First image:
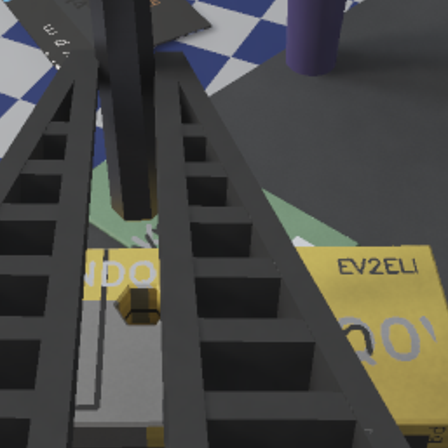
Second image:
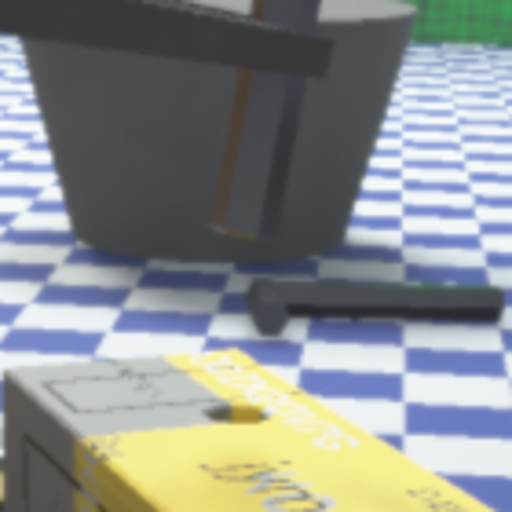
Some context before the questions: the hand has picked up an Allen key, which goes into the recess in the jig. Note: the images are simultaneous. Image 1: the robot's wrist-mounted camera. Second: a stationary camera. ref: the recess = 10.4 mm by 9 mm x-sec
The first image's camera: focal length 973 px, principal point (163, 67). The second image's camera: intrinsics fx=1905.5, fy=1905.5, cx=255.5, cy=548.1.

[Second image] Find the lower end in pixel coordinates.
(242, 235)
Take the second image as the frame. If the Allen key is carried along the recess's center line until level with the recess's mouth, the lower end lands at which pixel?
(236, 414)
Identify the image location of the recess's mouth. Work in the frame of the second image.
(238, 413)
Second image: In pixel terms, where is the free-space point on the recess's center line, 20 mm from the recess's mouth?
(242, 281)
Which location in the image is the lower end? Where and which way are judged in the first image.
(138, 209)
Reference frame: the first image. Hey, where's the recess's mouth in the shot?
(142, 304)
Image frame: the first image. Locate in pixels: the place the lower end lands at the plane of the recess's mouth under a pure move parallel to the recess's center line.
(142, 305)
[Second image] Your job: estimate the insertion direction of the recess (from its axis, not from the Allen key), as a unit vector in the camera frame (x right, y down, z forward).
[-0.04, 0.93, 0.35]
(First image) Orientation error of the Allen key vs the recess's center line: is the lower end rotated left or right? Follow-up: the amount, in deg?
2° right
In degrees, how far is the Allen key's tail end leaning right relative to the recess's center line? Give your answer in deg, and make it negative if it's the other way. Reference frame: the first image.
-2
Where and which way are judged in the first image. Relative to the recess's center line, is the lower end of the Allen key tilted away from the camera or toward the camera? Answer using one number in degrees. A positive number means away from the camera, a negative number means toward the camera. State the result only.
-11
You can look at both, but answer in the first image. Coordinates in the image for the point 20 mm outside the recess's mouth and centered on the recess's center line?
(139, 233)
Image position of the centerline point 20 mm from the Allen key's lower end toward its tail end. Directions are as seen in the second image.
(269, 94)
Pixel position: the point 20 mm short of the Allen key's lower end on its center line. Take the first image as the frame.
(129, 110)
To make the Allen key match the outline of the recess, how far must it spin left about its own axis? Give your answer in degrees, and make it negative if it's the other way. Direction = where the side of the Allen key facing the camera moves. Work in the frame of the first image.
1
